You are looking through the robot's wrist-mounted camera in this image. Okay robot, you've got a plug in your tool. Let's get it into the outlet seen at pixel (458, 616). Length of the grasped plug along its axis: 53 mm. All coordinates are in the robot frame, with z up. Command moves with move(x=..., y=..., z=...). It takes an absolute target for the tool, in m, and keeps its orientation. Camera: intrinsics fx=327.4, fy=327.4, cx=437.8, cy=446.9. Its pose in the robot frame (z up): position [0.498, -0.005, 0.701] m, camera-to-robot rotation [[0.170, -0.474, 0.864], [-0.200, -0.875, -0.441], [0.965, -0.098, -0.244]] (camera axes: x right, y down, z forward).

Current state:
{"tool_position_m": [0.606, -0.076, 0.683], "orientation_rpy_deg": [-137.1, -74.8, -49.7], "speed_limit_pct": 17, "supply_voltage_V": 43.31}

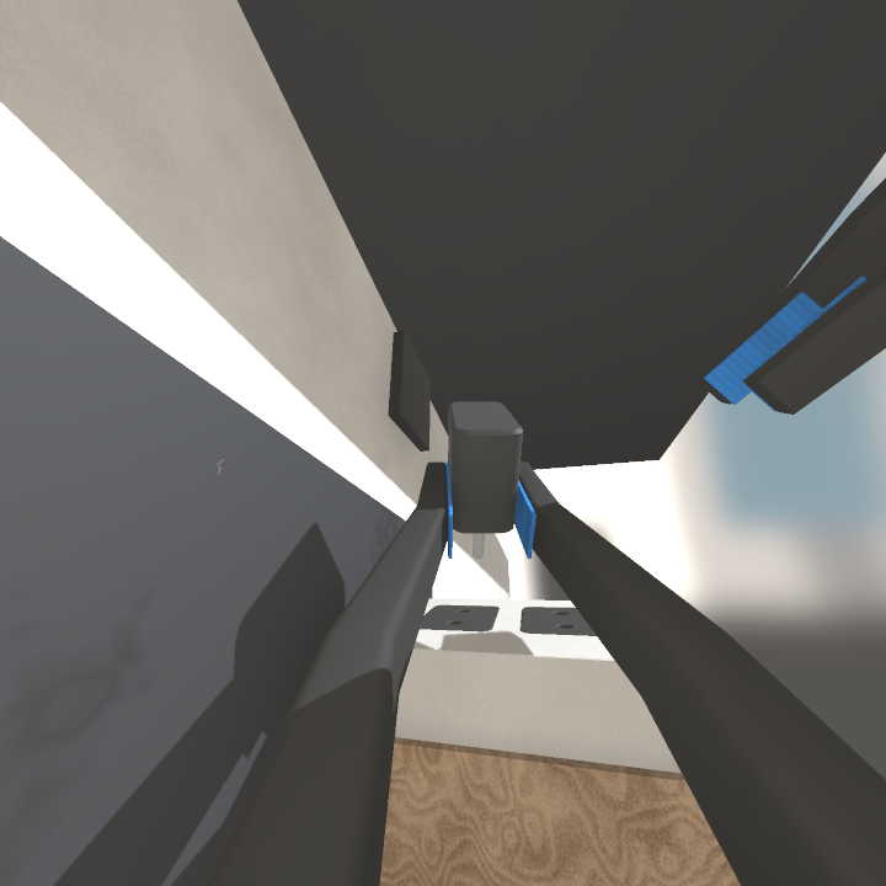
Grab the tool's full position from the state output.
[0.606, -0.076, 0.683]
